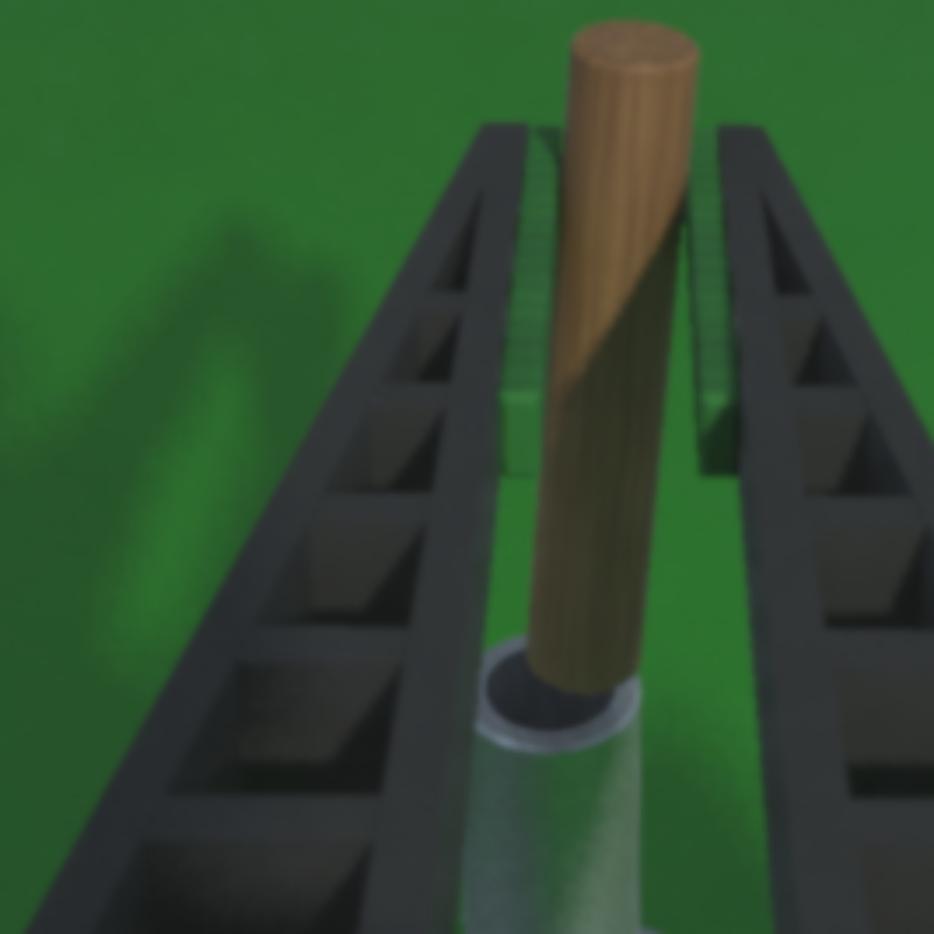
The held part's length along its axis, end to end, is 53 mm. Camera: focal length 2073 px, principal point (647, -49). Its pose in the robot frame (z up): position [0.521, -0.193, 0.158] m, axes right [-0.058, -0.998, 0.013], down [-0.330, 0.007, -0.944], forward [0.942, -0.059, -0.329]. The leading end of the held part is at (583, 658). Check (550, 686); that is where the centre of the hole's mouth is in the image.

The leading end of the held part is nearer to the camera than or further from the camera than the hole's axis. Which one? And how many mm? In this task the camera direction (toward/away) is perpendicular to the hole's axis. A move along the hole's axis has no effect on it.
nearer, 1.9 mm
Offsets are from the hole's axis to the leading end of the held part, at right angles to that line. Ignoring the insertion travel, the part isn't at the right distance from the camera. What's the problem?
It's too close to the camera.
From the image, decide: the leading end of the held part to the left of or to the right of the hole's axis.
right
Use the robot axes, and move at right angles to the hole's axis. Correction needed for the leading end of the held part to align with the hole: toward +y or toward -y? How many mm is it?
+y, 2.6 mm
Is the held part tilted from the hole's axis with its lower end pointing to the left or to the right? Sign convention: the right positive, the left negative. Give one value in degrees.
-3.9
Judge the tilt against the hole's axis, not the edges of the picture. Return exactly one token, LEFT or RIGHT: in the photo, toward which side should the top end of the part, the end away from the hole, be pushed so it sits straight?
LEFT
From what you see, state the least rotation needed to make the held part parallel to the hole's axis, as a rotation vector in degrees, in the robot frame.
[-4, 0, 0]
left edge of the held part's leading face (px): (530, 656)
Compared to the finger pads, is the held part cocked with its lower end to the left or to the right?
left
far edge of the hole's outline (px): (551, 644)
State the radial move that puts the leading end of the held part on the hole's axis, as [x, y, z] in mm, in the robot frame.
[2.0, 2.6, 0.0]
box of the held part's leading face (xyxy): [531, 625, 635, 693]
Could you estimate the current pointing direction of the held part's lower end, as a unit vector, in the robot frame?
[0.01, 0.07, -1.00]
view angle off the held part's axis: 51.8°
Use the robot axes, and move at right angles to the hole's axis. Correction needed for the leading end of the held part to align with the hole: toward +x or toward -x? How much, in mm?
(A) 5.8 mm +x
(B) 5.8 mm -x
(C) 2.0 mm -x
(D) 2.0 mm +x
D
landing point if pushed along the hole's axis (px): (583, 701)
